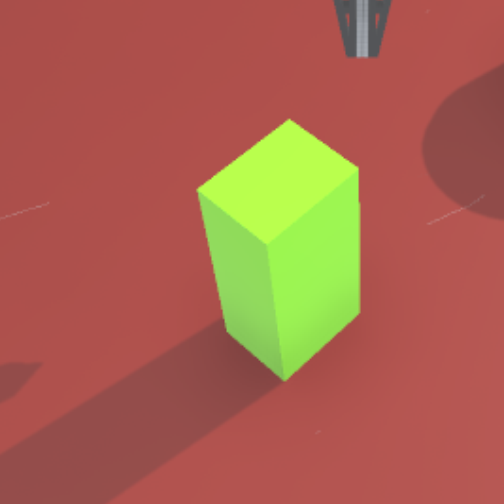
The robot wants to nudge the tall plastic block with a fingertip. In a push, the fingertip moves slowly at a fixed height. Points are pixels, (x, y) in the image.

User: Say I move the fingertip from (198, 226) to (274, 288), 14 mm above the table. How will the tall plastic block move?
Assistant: It slides along with almost no turn.

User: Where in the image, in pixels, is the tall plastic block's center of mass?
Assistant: (286, 257)

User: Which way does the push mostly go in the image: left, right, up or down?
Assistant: right
